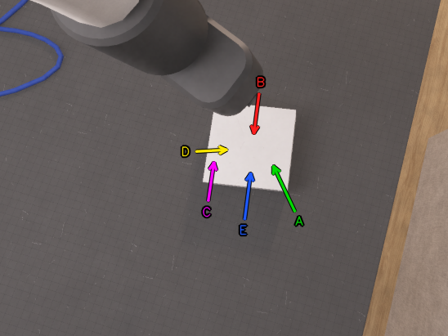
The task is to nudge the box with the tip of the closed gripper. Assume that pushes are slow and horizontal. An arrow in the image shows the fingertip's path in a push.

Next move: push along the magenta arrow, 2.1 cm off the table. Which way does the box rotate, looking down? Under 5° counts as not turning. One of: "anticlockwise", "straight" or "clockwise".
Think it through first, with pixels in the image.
The push goes from (208, 200) to (213, 162).
In the image, it goes mostly up.
The center of mass is at (252, 147).
The push's line passes left of the center of mass.
Pushing up, left of the center of mass, turns it clockwise.
Answer: clockwise
